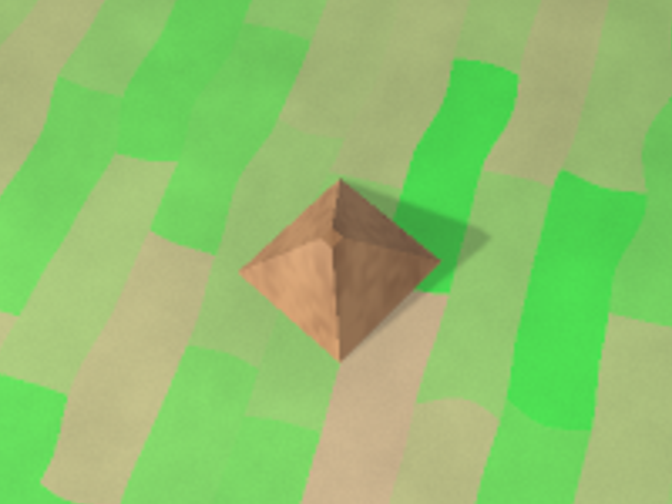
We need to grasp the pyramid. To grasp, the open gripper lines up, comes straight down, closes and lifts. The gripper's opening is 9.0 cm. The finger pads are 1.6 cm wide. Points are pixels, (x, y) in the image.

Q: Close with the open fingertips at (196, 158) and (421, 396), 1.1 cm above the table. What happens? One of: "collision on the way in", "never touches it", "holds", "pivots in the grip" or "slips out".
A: slips out
